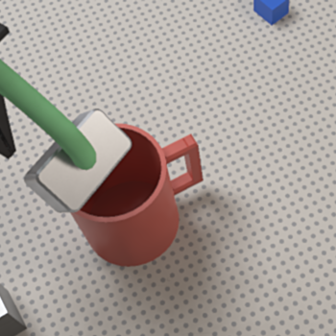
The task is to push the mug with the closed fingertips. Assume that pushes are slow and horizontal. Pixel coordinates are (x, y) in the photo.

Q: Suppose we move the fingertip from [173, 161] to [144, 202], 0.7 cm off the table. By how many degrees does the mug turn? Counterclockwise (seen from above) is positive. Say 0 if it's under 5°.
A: 0
